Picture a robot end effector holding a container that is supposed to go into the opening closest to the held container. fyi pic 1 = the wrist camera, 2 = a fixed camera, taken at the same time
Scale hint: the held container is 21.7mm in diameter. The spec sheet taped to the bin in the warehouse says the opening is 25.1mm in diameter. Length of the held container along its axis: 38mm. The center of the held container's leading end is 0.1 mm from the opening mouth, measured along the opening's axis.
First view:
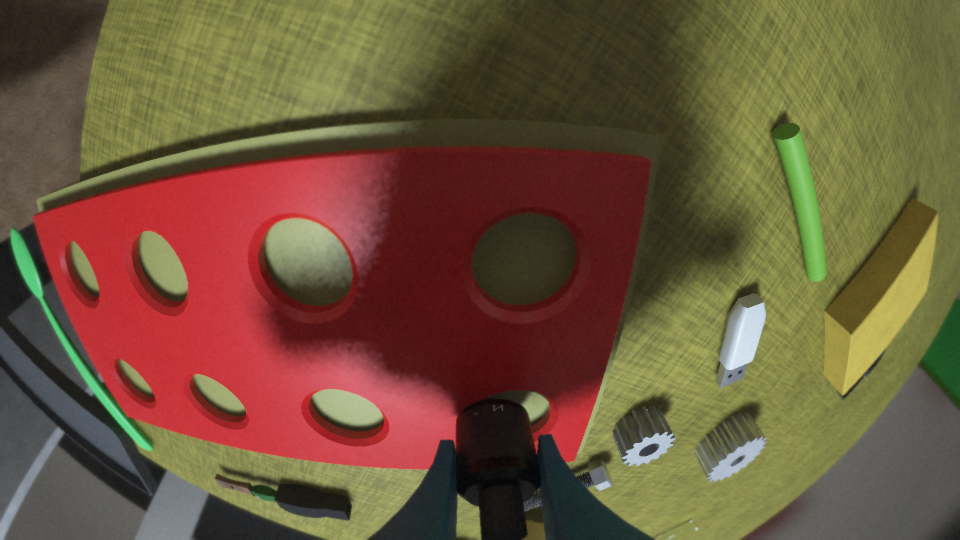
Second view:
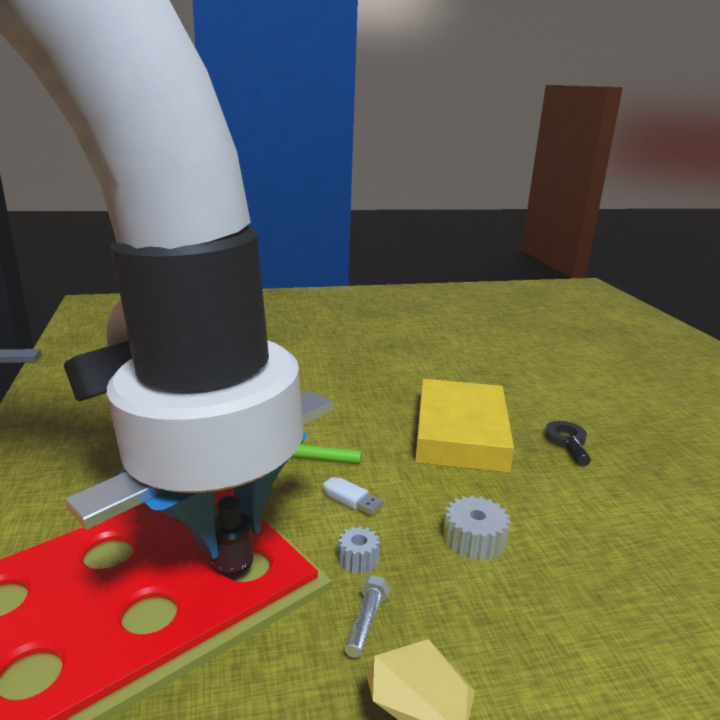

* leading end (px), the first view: (492, 417)
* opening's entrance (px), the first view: (512, 422)
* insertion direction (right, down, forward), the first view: [-0.05, -0.46, 0.89]
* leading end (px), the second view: (232, 563)
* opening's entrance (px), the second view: (245, 561)
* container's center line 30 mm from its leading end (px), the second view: (229, 516)
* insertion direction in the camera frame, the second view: [-0.04, 0.91, 0.41]
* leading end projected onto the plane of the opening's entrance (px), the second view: (232, 563)
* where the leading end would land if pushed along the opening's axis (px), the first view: (492, 417)

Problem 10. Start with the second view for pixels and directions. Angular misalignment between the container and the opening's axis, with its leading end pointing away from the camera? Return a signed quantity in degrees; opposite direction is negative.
0

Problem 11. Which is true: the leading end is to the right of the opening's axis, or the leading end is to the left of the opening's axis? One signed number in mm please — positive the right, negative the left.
-6.9

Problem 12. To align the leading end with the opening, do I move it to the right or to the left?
right

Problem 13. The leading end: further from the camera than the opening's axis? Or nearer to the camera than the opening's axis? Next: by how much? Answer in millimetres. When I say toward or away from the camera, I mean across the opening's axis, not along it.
nearer, 0.5 mm

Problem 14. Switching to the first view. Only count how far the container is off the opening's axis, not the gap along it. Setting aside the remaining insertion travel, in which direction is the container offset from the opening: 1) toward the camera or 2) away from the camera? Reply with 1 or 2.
1

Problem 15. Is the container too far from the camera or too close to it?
Too close to the camera, by 3.7 mm.
